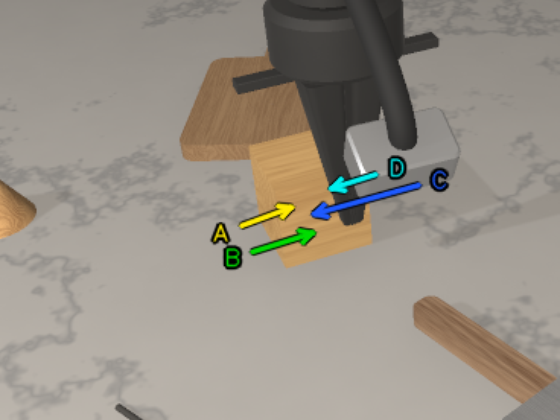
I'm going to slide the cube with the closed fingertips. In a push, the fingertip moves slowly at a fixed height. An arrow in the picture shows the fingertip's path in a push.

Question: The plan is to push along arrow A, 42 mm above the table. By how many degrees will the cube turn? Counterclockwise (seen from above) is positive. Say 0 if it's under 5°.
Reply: 15
